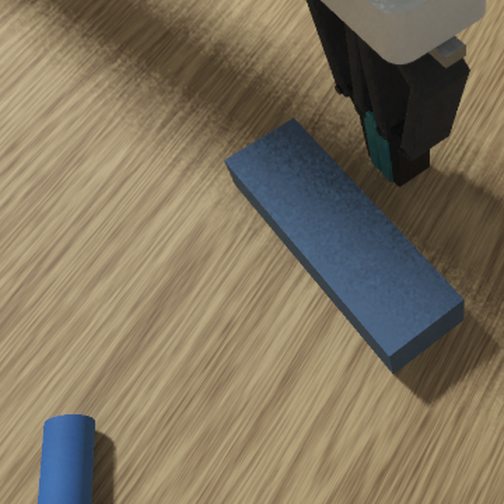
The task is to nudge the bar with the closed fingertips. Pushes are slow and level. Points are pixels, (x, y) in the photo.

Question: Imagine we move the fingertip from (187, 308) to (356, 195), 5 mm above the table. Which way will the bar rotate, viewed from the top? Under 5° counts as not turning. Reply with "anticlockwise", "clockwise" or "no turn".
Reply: clockwise
